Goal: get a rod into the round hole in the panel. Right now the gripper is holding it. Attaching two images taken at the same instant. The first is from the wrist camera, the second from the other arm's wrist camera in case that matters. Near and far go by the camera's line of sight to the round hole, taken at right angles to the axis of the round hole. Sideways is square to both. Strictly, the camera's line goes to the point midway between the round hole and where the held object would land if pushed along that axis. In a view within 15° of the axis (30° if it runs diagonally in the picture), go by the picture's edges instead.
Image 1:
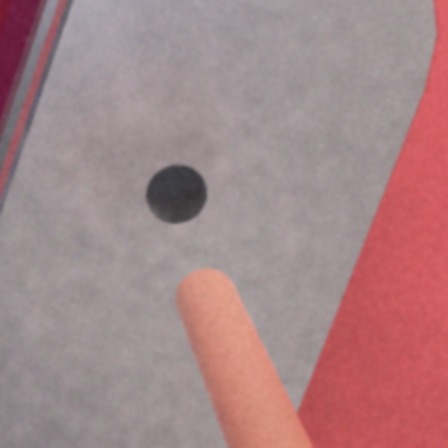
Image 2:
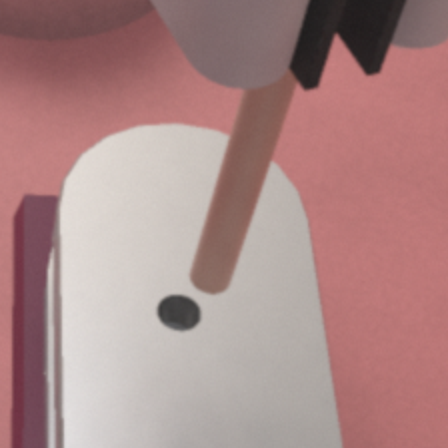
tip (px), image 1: (204,295)
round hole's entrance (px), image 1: (176,194)
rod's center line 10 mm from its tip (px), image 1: (238,374)
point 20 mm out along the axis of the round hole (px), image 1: (234,313)
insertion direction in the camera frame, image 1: [-0.07, -0.18, 0.98]
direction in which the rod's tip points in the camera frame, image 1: [-0.07, -0.21, 0.98]
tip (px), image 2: (209,278)
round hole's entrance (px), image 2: (179,312)
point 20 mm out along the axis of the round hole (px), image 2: (210,189)
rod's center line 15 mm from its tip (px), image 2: (239,182)
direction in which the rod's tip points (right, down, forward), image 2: [-0.14, 0.61, 0.78]
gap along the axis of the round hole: 10.4 mm
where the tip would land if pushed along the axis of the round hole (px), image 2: (193,338)
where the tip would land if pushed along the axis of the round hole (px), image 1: (178,236)
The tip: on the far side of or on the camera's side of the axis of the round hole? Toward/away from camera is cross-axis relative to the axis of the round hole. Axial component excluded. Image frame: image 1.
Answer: far side
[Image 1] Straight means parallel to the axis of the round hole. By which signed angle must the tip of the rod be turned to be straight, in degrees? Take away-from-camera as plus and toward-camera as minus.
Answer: +2°
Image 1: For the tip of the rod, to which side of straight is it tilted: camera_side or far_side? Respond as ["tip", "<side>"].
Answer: ["tip", "camera_side"]
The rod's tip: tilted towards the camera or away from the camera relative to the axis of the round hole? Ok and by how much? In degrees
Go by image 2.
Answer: 1° away
